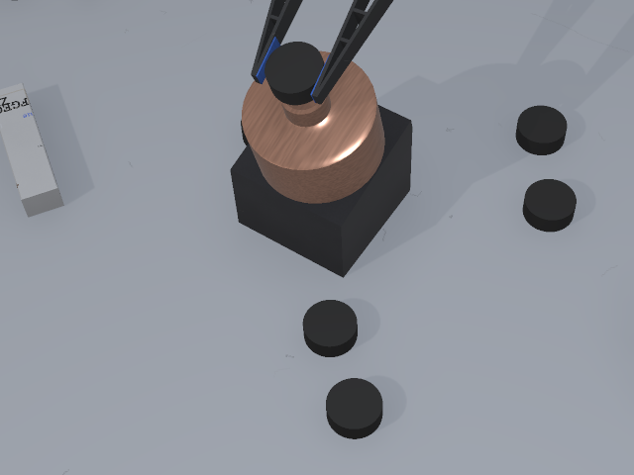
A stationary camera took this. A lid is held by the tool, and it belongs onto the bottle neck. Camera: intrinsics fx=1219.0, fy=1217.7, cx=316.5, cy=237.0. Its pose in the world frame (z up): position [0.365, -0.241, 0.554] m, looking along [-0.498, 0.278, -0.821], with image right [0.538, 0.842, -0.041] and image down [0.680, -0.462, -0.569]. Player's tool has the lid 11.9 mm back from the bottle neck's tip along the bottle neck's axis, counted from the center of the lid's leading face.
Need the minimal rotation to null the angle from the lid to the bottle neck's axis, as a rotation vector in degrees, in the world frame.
[-2, 0, 0]

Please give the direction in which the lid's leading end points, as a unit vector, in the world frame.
[-0.08, 0.23, -0.97]

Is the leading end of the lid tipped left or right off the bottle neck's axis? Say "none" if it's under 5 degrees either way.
none

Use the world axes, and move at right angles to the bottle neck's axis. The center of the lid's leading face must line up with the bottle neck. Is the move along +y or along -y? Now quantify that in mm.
0 mm

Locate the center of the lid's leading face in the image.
(298, 79)

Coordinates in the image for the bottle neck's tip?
(303, 92)

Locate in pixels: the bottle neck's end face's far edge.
(297, 74)

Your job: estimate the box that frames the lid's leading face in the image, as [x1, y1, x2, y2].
[270, 54, 327, 105]

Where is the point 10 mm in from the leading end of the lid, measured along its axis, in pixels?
(294, 68)

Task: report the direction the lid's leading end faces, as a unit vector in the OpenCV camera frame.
[0.19, 0.39, 0.90]

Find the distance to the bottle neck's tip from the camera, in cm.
59.7 cm

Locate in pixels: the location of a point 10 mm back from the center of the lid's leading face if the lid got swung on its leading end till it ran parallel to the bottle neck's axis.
(295, 68)

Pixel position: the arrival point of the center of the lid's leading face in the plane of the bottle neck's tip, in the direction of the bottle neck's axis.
(303, 92)
